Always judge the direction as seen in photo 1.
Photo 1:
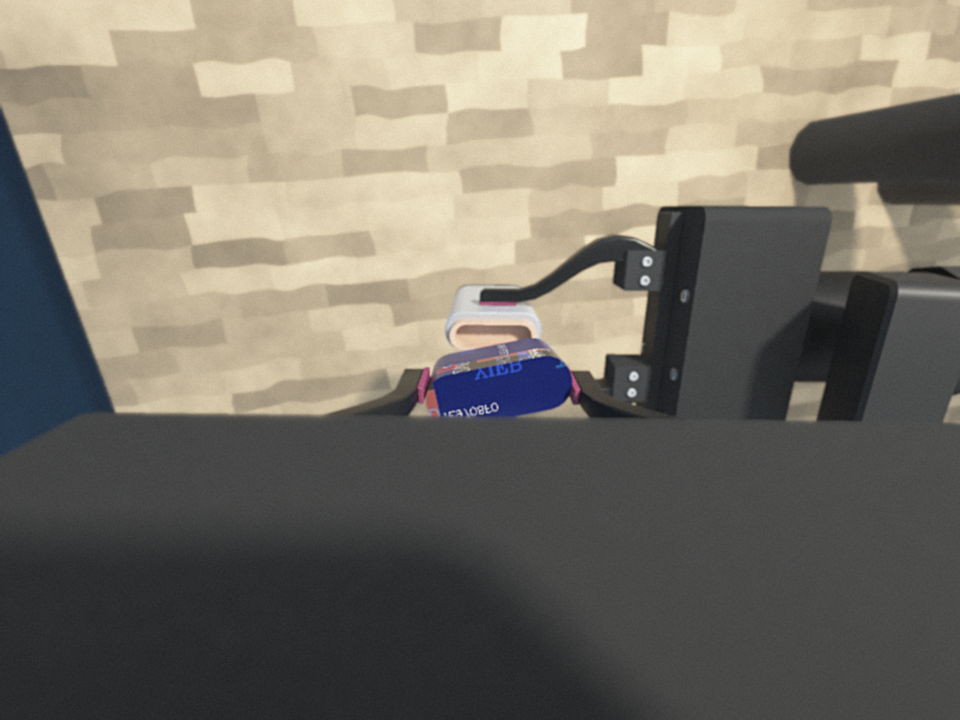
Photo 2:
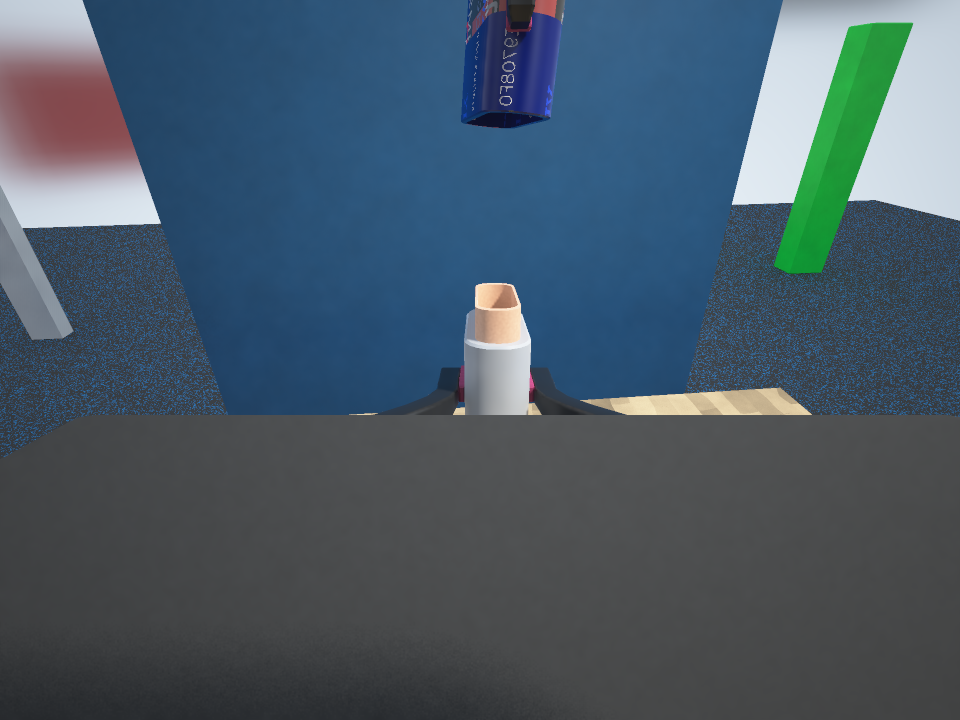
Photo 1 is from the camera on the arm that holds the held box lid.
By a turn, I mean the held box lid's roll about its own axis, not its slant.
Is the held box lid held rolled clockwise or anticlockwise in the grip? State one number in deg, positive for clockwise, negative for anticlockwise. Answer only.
-12

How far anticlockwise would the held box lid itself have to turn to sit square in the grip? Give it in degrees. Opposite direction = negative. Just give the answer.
-12
